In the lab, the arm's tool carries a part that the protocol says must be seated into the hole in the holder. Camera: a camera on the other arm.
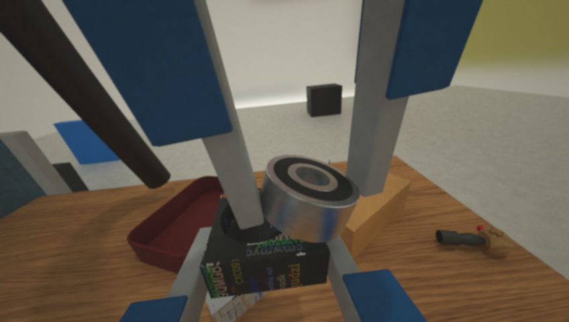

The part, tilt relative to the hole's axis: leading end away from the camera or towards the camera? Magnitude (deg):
1.3 degrees towards
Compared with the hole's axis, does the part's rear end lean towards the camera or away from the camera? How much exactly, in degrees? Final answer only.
1.3 degrees away
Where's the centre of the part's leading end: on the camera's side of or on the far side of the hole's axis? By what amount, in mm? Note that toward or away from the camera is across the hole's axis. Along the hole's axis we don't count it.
17.0 mm to the camera's side
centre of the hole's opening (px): [257, 213]
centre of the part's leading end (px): [302, 206]
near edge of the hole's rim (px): [254, 243]
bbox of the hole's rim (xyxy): [220, 191, 292, 243]
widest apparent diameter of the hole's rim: 73 px
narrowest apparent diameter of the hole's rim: 50 px
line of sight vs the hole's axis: 48.4 degrees
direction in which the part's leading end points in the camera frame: [-0.24, 0.88, 0.40]
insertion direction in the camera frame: [0.03, 0.89, 0.45]
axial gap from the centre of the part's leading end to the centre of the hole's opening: 17.5 mm
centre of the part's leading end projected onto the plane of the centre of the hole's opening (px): [301, 232]
